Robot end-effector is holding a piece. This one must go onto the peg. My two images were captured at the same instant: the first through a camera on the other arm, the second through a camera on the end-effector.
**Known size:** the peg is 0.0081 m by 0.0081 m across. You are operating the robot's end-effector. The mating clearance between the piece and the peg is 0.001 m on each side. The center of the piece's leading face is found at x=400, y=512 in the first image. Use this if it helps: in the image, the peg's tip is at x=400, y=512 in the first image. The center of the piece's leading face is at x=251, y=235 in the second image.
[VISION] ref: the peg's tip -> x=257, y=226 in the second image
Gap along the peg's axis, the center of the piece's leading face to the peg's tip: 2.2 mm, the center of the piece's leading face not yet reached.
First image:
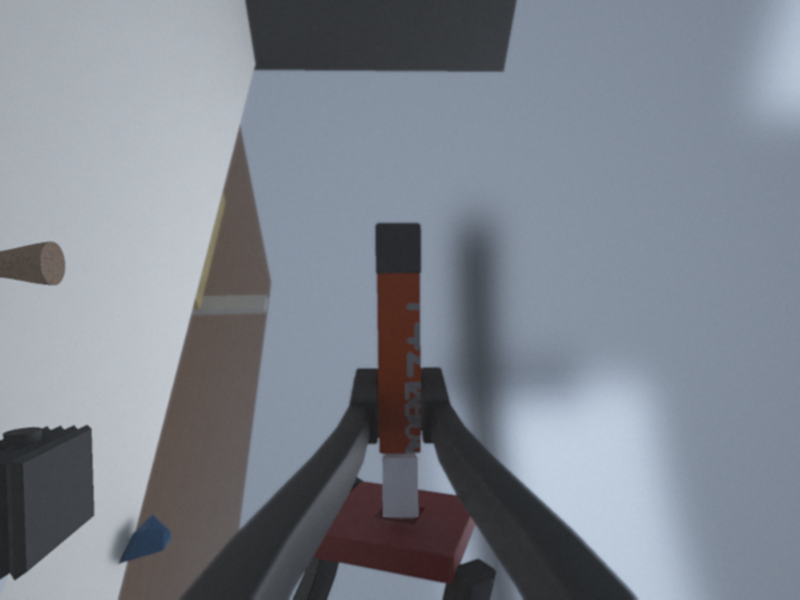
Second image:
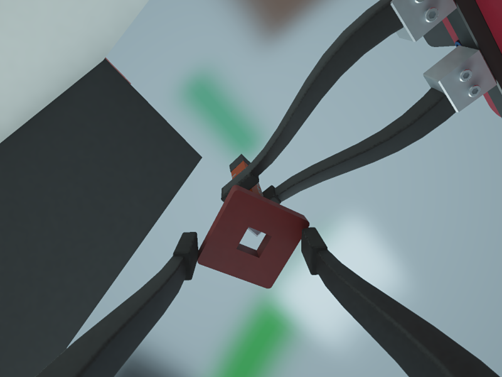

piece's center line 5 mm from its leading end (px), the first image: x=399, y=532
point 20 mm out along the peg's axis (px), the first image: x=401, y=591
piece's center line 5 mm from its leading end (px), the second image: x=253, y=241
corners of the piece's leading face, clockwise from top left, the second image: x=233, y=183, x=306, y=216, x=267, y=281, x=195, y=254
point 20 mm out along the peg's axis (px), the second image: x=266, y=256
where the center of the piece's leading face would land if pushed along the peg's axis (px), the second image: x=250, y=232
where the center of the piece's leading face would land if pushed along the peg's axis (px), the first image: x=400, y=504
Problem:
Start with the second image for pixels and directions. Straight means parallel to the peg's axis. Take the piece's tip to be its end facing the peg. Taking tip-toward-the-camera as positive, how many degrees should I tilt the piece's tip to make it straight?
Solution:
5 degrees
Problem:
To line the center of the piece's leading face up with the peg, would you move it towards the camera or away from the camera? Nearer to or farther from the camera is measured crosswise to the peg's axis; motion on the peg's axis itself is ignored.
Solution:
towards
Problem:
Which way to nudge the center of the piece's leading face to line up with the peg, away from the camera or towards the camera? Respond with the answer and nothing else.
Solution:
towards
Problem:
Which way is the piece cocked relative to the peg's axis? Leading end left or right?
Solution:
left
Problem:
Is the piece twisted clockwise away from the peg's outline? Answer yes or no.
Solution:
No
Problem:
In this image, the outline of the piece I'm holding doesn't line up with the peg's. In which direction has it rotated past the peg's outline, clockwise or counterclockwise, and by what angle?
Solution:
Counterclockwise, 18°.
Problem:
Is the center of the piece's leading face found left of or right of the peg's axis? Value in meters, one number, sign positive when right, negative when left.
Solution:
-0.0033
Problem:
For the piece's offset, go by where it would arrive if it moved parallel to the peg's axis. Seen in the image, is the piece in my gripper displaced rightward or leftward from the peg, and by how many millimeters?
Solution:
Leftward, 3.3 mm
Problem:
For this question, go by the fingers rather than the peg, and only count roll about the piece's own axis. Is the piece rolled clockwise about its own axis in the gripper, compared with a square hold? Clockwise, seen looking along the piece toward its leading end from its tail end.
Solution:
yes
